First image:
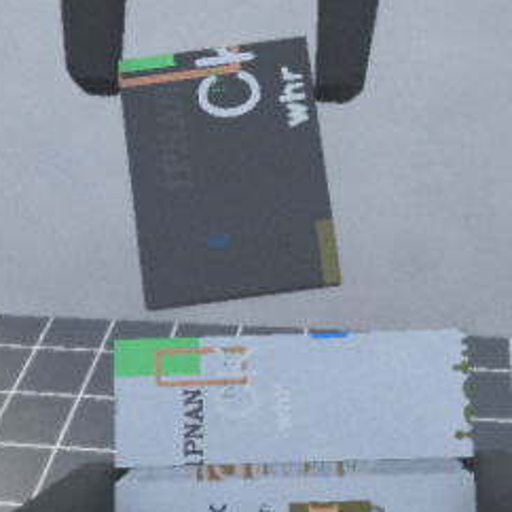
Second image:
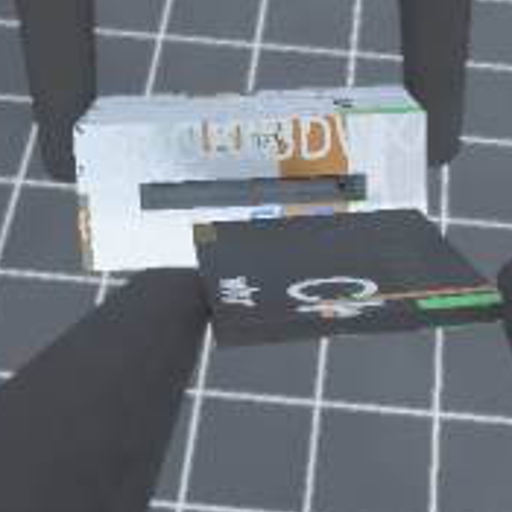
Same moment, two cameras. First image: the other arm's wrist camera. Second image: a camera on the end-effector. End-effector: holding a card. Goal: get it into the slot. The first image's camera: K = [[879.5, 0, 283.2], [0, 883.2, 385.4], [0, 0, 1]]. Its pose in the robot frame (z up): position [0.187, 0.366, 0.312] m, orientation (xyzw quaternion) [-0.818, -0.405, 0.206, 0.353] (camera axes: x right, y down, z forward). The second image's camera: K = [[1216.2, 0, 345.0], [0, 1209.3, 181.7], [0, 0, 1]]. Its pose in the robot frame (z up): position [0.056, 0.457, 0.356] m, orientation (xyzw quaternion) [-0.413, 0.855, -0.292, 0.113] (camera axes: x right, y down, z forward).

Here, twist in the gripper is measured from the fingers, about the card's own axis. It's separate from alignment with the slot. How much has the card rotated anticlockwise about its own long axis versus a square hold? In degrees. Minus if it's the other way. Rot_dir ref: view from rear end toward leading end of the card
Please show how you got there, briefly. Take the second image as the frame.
Across its leading end, its midline runs from (192, 232) to (416, 216)
Square in the fingers, that would run from (192, 232) to (416, 215)
So it's rolled about 0°
So: 0
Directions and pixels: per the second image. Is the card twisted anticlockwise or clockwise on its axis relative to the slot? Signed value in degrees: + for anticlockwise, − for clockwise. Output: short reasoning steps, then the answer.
Across its leading end, its midline runs from (192, 232) to (416, 216)
Matched to the slot, that would run from (192, 232) to (416, 216)
So it's rolled about 0°
So: 0
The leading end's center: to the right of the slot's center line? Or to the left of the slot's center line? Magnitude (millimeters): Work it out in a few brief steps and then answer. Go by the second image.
Leading end at (306, 224), slot at (254, 192)
Gap along the axis ≈ 6.6 mm
Pushed straight in, it lands at (303, 209)
Its miss has a component of 49.6 px to the right
Scale that way ≈ 9.02 px/mm
Offset = 49.6 / 9.02 = 5.5 mm
So: Right, 5.5 mm
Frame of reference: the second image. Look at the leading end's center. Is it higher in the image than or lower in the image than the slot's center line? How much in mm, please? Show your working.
Leading end at (306, 224), slot at (254, 192)
Gap along the axis ≈ 6.6 mm
Pushed straight in, it lands at (303, 209)
Its miss has a component of 18.5 px toward the bottom of the picture
Scale that way ≈ 8.73 px/mm
Offset = 18.5 / 8.73 = 2.1 mm
So: Lower, 2.1 mm
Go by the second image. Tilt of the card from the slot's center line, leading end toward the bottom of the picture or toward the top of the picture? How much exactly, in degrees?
Up, 1°
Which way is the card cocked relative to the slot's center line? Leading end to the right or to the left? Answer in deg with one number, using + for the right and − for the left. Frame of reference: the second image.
-6
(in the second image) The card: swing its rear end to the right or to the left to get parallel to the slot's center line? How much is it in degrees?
Left, 6°
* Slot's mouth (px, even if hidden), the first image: (290, 346)
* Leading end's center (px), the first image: (244, 297)
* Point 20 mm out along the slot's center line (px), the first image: (285, 182)
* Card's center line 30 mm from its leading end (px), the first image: (214, 66)
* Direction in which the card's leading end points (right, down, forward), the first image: [0.13, 0.98, -0.13]
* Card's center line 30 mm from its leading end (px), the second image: (358, 315)
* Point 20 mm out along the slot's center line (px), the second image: (253, 237)
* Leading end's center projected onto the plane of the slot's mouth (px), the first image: (245, 351)
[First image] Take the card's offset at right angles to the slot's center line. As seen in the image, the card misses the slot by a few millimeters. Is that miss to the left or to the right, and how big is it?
To the left, 5.4 mm
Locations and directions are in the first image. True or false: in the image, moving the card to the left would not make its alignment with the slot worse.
False
